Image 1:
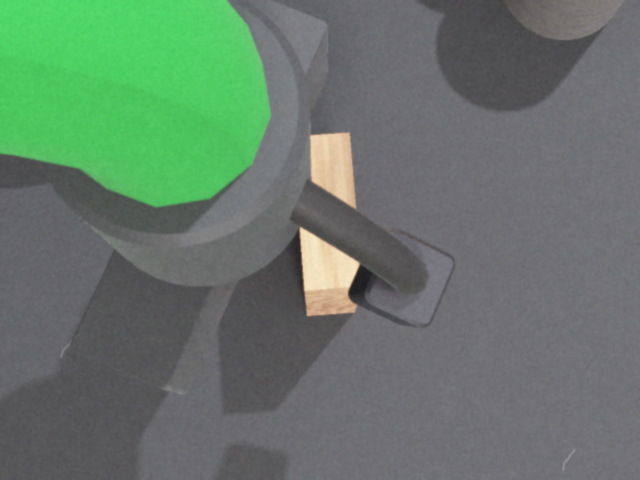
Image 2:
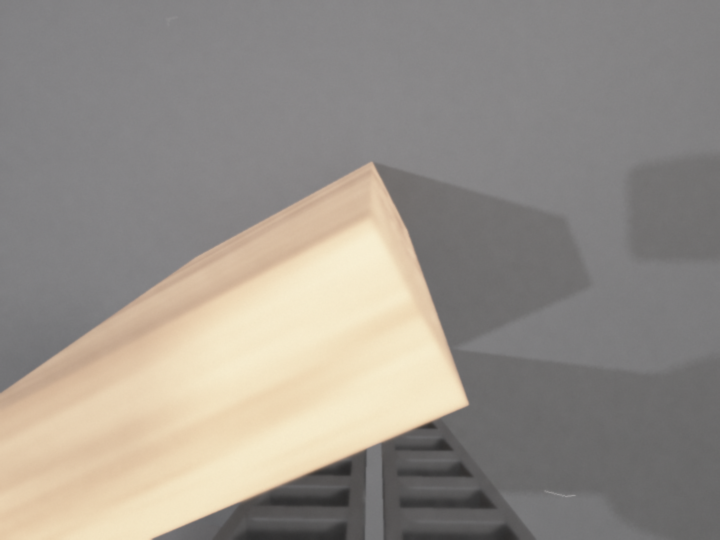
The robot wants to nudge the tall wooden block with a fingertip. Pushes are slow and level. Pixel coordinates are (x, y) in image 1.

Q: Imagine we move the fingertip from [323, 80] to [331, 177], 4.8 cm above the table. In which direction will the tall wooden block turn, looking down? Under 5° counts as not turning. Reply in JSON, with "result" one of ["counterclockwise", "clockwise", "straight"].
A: {"result": "straight"}

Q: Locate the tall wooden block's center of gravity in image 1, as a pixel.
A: [326, 232]
